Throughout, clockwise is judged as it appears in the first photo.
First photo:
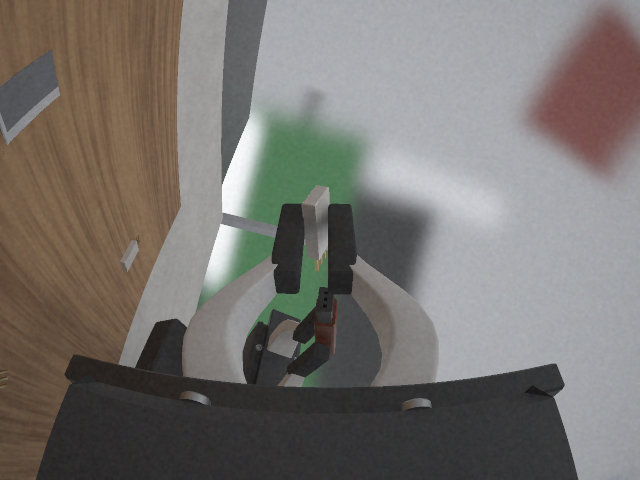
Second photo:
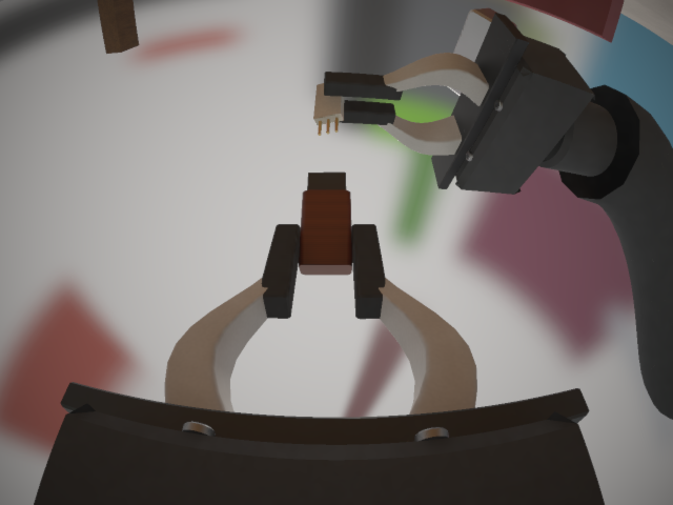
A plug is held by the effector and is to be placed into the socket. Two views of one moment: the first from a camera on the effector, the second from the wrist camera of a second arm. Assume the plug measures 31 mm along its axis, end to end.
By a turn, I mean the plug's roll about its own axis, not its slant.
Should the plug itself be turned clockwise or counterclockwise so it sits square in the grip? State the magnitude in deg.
21 deg counterclockwise
